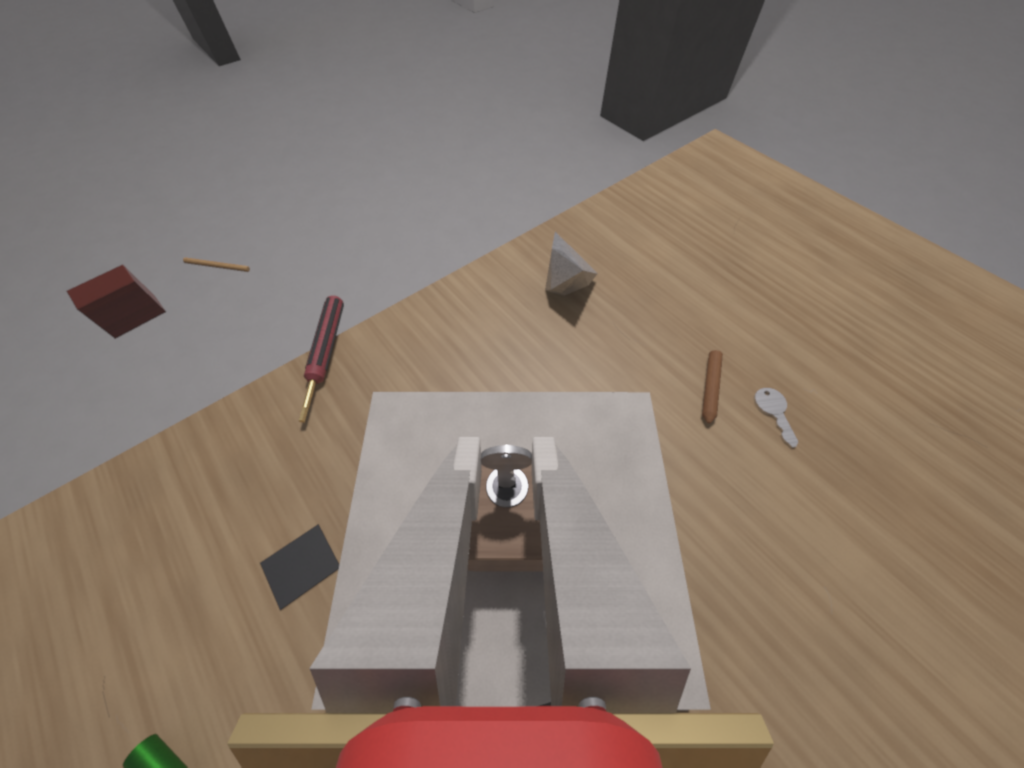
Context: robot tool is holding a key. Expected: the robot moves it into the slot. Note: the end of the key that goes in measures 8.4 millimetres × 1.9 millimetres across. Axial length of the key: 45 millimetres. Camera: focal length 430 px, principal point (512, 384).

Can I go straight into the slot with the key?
Yes. It's lined up and straight, so push it straight in.

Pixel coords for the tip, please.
(507, 485)

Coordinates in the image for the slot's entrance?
(507, 485)

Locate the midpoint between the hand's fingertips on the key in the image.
(506, 455)

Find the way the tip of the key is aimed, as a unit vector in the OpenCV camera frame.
[0.00, 0.52, 0.85]

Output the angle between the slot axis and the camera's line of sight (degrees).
18 degrees

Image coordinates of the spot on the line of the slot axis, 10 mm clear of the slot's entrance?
(506, 478)

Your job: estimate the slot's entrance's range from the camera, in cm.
21.0 cm

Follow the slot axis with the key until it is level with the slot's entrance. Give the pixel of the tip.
(507, 485)

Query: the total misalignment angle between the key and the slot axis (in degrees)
0 degrees
